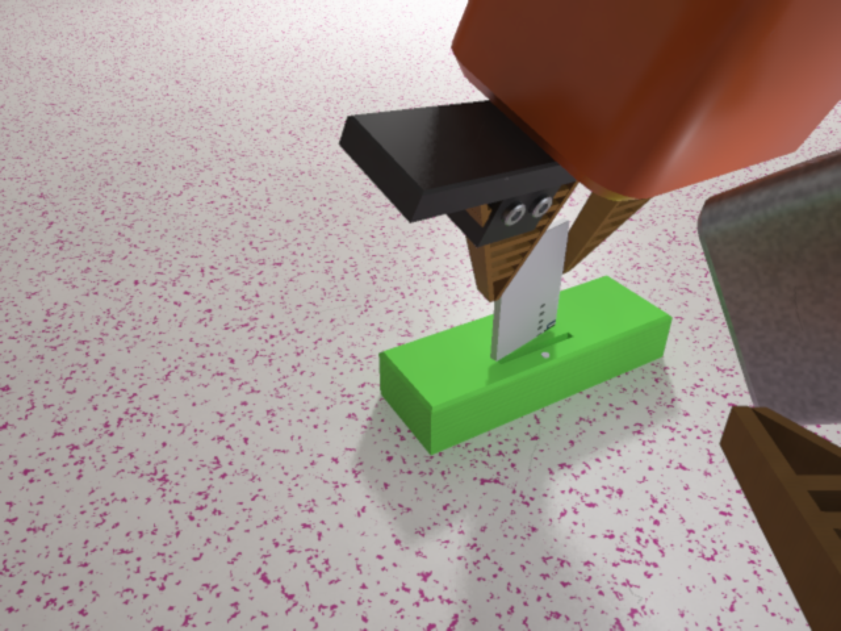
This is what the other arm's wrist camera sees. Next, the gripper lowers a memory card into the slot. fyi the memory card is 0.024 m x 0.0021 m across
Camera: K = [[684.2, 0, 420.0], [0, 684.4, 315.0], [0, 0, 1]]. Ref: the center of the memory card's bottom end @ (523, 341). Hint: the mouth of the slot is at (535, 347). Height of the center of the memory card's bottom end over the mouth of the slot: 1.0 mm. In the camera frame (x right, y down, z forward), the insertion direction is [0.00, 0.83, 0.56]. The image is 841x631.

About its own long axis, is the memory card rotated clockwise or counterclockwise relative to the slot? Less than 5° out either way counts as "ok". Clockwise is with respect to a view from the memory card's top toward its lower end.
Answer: counterclockwise
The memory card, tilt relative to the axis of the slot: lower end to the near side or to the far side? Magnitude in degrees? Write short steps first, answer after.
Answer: Lower end at (523, 341)
20 mm back along its center line: (530, 276)
If it were straight, that would be at (530, 276)
The difference has a component of 0.0 px to the far side
At about 2.03 px/mm, that's 0.0 / 2.03 = 0.0 mm
Its top leans asin(0.0 / 20) = 0° that way
=> 0°
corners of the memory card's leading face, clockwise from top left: (490, 358), (549, 322), (555, 325), (496, 362)
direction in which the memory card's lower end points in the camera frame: [0.00, 0.83, 0.56]
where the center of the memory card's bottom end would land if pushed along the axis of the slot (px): (523, 344)
